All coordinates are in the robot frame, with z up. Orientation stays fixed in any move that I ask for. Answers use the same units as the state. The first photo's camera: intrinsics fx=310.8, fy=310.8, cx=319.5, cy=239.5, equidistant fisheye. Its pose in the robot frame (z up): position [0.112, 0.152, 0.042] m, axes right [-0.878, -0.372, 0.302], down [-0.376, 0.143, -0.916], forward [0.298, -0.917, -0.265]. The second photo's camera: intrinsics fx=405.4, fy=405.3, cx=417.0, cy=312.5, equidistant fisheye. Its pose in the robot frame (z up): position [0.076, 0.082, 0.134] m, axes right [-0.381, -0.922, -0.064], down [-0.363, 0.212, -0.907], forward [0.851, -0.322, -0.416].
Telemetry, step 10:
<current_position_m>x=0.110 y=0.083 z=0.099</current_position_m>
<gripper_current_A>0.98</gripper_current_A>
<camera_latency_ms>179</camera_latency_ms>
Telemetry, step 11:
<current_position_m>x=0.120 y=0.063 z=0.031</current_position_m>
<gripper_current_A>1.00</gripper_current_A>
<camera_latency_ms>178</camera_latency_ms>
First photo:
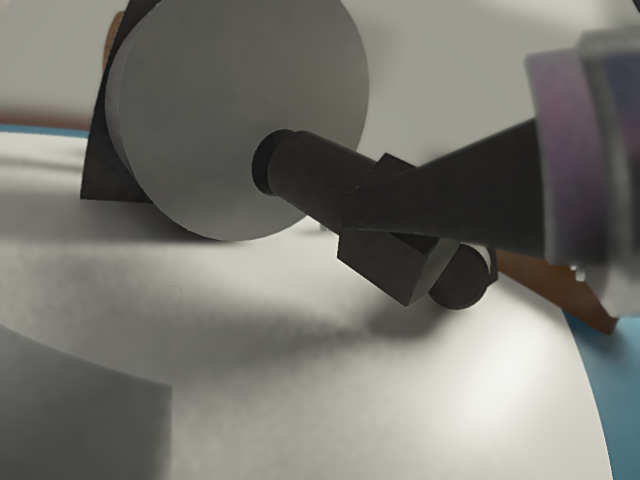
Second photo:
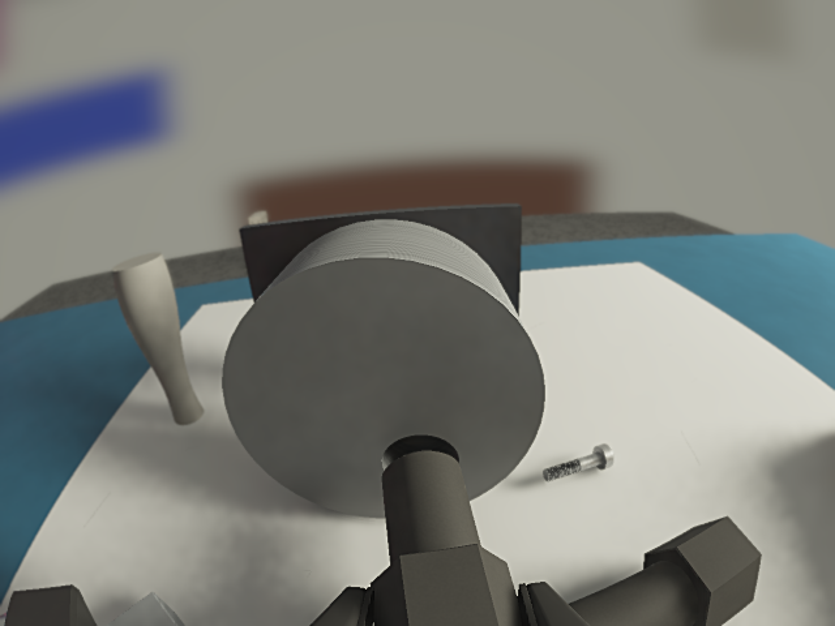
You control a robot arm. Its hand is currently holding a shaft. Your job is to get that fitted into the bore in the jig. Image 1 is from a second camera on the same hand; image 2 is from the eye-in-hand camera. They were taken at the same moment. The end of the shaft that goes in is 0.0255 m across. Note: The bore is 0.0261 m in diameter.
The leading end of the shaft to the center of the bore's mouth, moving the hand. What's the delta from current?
x=0.005 y=-0.002 z=-0.002
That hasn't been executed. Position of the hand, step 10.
x=0.110 y=0.083 z=0.099
